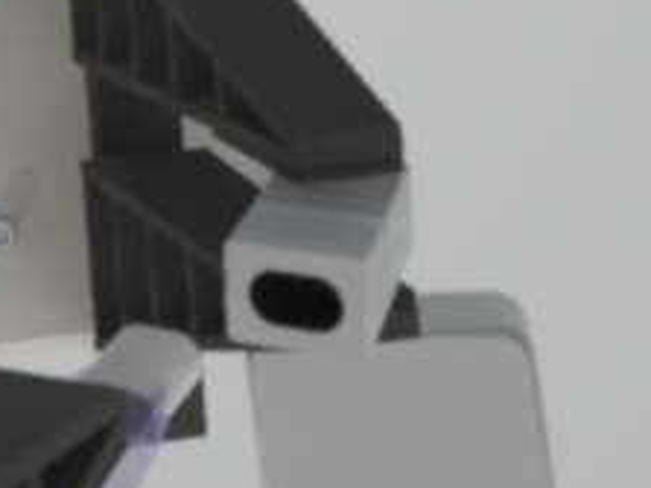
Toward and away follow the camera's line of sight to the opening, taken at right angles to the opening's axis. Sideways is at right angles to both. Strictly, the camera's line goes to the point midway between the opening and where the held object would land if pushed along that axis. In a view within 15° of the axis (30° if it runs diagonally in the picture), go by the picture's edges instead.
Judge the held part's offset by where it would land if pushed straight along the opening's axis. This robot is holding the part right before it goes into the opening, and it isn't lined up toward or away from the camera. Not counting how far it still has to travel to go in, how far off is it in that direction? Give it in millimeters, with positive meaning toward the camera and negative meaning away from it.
-6.9 mm
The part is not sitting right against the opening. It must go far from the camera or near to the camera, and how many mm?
Near to the camera, by 6.9 mm.
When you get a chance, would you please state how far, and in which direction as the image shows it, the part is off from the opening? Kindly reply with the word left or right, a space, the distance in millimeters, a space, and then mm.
left 7.0 mm
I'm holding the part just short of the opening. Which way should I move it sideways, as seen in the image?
Right.
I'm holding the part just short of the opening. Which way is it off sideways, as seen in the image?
Left.
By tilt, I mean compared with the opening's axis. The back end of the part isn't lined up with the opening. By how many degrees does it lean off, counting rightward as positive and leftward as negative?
-4.3°
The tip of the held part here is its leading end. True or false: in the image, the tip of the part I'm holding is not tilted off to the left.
True
